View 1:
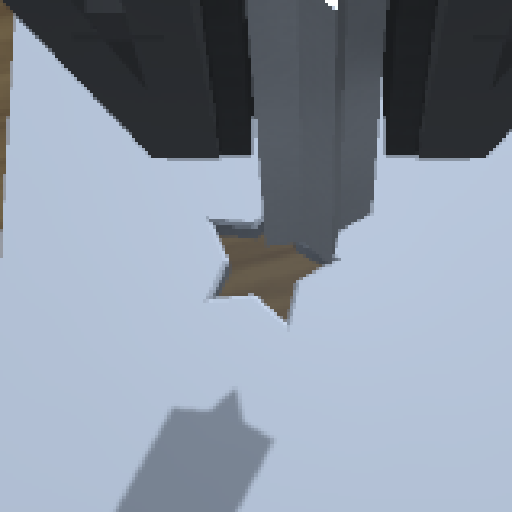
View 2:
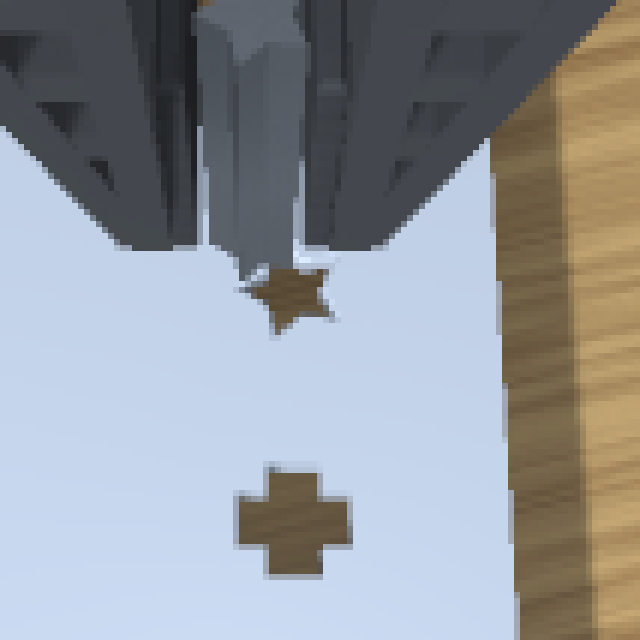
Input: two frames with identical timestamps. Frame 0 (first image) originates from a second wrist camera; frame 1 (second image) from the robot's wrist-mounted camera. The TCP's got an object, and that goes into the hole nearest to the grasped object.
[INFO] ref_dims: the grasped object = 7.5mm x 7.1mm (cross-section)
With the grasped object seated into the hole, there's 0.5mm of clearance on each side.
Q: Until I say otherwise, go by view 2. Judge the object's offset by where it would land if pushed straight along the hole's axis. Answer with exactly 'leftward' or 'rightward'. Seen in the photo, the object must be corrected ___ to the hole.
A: rightward
